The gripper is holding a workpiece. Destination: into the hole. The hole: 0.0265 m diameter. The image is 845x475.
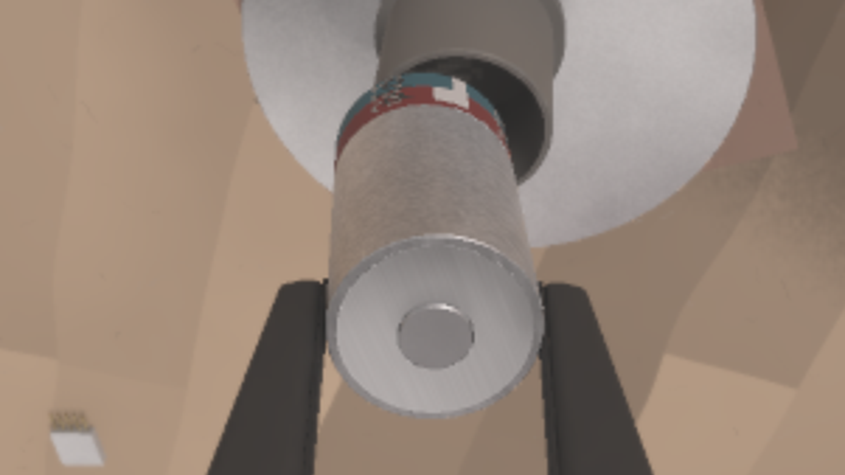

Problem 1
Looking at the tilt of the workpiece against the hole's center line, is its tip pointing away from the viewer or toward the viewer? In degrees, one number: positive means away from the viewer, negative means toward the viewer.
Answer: 11
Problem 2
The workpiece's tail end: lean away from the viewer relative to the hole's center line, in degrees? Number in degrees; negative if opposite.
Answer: -11
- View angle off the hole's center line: 35°
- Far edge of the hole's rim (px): (450, 196)
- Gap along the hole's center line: 6.6 mm
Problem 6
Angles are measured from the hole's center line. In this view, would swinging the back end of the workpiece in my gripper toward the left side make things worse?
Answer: No
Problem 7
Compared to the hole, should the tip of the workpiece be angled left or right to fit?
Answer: Right.
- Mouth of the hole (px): (459, 129)
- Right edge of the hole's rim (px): (544, 140)
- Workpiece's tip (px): (421, 152)
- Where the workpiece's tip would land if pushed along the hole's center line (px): (425, 127)
